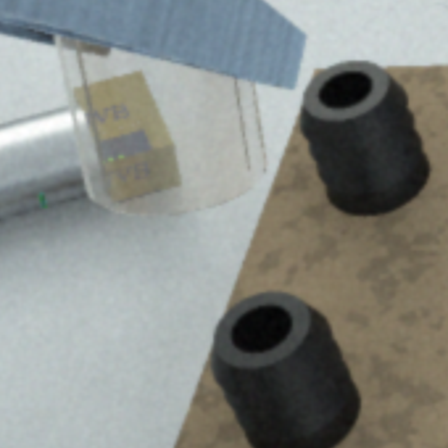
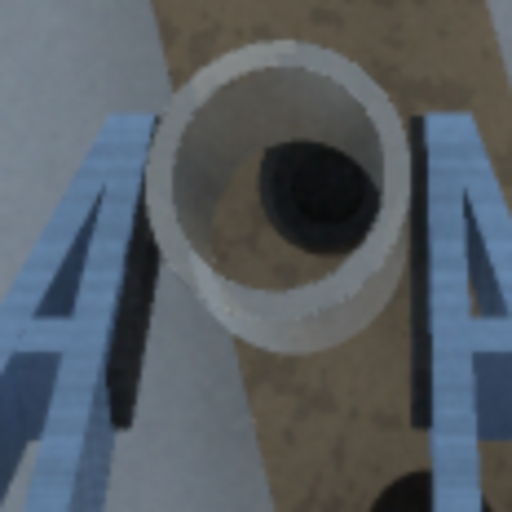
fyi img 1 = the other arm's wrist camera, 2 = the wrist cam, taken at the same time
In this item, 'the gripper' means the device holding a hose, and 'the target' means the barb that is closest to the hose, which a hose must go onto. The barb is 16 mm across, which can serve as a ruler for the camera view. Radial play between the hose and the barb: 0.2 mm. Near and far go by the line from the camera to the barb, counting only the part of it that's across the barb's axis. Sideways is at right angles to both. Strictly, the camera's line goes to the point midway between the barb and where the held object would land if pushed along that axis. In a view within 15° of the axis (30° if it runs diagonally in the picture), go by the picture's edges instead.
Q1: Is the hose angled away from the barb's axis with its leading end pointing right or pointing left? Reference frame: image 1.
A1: Left

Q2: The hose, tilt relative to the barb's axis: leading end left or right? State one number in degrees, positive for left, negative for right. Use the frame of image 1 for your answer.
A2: 14

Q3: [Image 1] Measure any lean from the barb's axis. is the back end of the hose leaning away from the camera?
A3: yes

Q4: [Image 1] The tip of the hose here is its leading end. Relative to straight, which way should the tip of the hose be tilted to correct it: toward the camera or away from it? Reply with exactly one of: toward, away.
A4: away

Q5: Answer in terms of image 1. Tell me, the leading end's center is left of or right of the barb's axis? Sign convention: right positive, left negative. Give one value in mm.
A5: -1.0

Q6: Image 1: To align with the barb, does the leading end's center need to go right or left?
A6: Right

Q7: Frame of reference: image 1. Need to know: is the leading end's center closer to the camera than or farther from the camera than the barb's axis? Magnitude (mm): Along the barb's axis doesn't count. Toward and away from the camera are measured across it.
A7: Farther, 1.8 mm
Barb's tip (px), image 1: [261, 328]
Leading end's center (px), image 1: [177, 175]
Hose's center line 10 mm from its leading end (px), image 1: [162, 94]
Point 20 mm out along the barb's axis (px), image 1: [207, 217]
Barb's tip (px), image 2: [328, 187]
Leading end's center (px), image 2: [298, 232]
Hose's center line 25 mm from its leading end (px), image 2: [281, 181]
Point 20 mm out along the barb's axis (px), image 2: [323, 224]
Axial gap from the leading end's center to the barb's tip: 25.9 mm
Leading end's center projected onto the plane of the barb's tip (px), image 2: [309, 183]
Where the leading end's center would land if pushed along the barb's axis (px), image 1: [249, 323]
